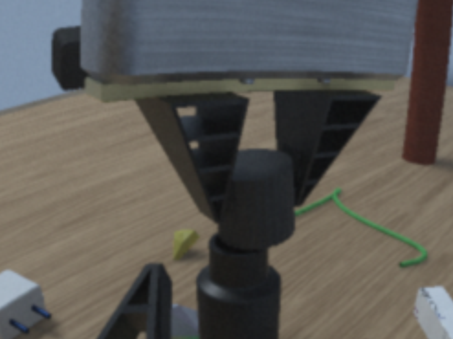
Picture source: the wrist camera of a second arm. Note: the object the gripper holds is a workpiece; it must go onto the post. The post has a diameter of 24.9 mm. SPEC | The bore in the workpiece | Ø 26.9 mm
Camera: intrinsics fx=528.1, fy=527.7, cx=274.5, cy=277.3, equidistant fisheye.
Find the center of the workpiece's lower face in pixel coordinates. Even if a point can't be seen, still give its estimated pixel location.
[256, 229]
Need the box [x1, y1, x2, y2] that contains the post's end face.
[209, 227, 268, 254]
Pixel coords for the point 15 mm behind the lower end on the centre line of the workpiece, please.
[254, 197]
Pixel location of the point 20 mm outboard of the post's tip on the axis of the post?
[239, 195]
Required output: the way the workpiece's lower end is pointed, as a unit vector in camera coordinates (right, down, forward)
[0.05, 0.81, 0.58]
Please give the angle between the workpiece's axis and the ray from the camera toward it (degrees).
60.0
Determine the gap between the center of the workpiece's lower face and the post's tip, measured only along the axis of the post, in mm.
2.9
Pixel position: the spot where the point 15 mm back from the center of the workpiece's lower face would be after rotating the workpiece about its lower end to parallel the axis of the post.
[257, 196]
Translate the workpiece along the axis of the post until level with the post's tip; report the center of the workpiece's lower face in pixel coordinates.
[256, 235]
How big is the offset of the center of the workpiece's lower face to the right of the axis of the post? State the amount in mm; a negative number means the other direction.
7.3
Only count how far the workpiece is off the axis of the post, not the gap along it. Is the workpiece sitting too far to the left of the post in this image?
No
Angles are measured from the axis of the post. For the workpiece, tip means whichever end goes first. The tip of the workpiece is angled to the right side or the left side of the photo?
It is angled to the right side.
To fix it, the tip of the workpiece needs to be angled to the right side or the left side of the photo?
It needs to be angled to the left side.
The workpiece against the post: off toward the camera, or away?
away
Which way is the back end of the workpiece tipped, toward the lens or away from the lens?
Toward the lens
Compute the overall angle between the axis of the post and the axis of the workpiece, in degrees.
6.4
